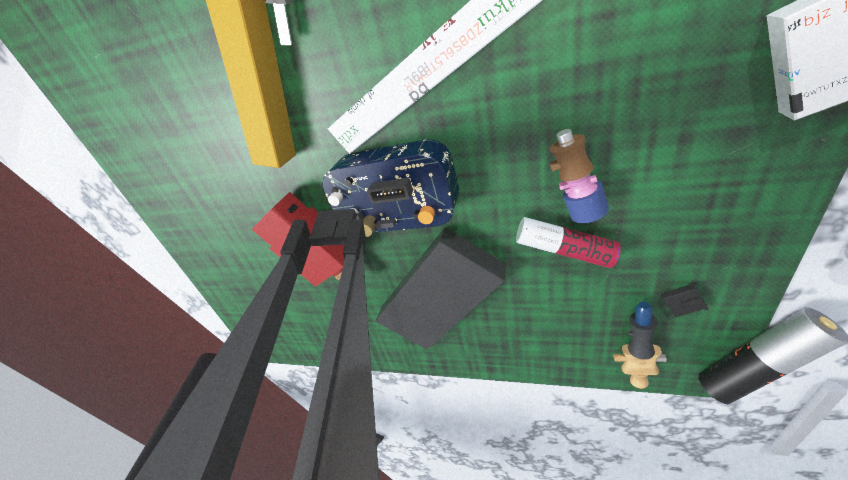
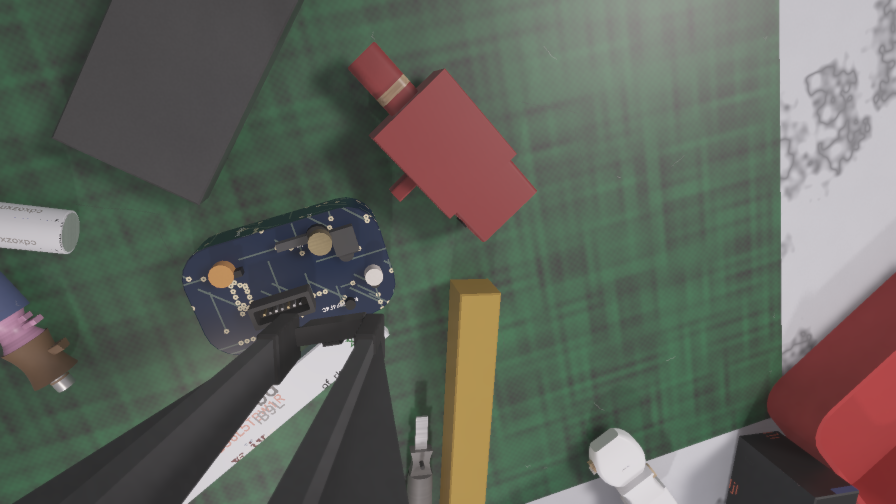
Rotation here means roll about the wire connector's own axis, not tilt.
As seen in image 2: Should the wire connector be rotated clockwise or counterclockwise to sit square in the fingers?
clockwise
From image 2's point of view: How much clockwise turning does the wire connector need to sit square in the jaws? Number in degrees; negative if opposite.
7.8
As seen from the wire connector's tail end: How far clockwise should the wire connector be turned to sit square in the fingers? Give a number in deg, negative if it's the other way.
7.8
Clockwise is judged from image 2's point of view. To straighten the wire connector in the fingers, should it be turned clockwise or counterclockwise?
clockwise
